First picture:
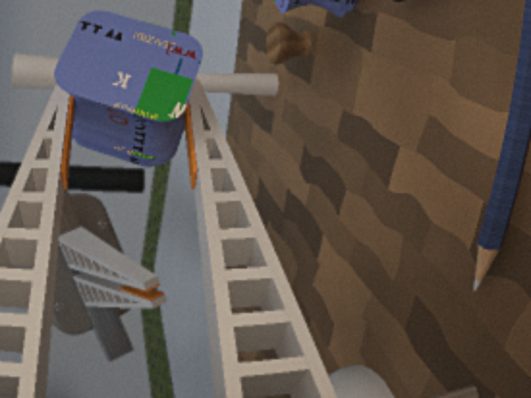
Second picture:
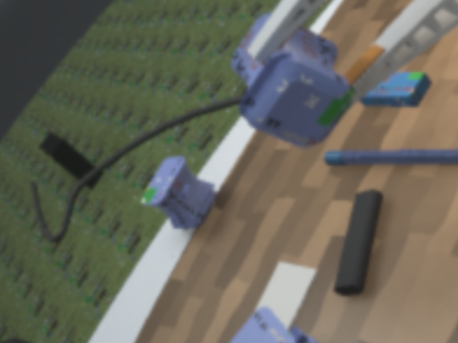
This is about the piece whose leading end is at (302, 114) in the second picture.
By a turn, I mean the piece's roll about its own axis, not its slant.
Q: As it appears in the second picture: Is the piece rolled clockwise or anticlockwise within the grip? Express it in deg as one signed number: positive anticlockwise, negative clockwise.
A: +19
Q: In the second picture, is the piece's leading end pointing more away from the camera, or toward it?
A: toward
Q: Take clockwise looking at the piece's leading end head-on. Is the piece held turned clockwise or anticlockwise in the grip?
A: anticlockwise
